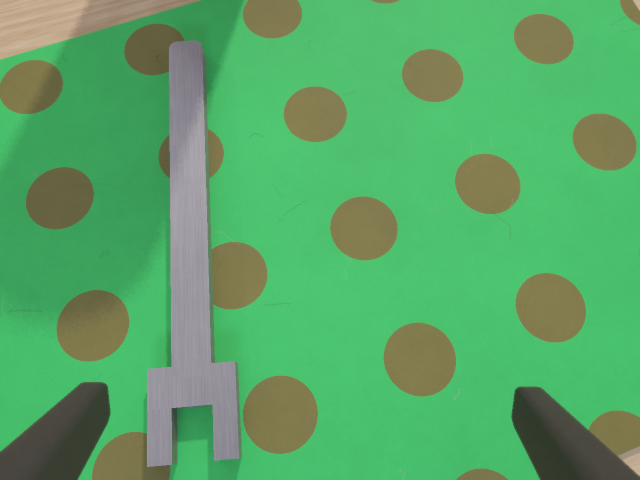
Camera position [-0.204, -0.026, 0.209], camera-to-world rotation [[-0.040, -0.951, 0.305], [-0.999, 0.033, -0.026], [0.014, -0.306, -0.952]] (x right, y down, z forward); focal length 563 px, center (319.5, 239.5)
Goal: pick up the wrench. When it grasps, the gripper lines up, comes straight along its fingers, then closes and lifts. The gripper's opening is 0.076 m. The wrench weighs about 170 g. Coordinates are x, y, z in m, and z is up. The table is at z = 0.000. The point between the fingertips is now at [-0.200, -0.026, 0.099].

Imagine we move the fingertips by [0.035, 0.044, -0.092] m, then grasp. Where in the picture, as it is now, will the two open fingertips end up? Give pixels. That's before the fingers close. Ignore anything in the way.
[81, 313] and [292, 316]

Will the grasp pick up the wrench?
Yes.
